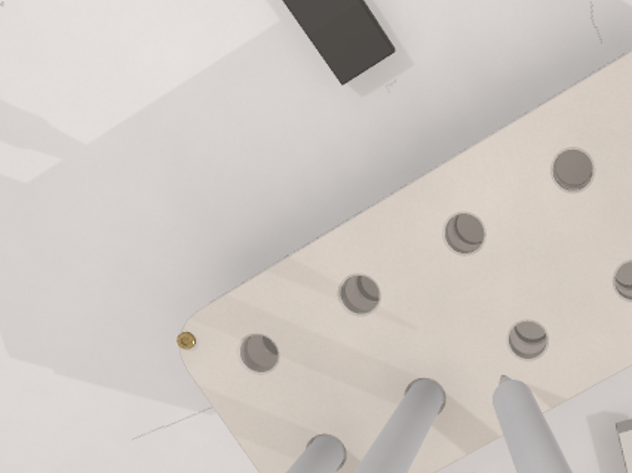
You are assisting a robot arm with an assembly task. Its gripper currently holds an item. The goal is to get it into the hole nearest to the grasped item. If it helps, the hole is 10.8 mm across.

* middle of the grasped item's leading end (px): x=502, y=376
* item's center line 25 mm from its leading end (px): x=513, y=402
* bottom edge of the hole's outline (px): x=528, y=359
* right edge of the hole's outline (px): x=546, y=340
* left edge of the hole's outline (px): x=508, y=340
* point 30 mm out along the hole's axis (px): x=520, y=365

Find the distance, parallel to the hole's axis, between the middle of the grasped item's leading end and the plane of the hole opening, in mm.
Can't tell exactly from nearly end-on: about 2 to 31 mm. A look from the side would settle it.
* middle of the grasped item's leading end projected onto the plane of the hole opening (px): x=505, y=368
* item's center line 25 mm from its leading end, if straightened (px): x=494, y=401

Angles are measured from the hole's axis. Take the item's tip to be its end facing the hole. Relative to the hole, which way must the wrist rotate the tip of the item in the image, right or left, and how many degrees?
Right, 11 degrees

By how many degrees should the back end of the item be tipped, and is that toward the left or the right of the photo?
11°, toward the left.

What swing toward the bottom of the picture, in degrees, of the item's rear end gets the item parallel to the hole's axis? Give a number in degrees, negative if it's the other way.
-1

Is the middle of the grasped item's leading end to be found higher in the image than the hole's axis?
no

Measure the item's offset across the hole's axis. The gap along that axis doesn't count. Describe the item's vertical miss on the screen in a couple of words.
Too far down

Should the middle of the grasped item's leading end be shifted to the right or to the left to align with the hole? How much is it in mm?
6.5 mm right

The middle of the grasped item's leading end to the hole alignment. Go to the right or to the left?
right
